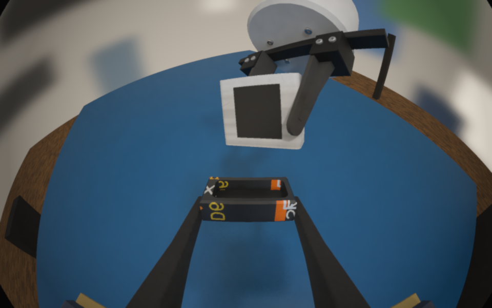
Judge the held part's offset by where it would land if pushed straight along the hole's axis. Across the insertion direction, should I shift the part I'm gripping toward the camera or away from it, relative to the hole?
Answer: I should shift it toward the camera.
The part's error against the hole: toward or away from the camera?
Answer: Away
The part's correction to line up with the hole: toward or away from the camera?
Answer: Toward
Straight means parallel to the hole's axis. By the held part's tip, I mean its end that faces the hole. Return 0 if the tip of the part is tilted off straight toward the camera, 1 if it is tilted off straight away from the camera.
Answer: 0
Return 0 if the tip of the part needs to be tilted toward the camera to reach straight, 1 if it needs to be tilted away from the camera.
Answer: 1
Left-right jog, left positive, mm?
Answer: 8.6 mm
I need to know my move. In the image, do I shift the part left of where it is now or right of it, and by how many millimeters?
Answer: Left of it, 8.6 mm
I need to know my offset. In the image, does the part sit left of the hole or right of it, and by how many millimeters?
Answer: Right of it, 8.6 mm
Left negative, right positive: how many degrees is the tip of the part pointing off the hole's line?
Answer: 4.3°
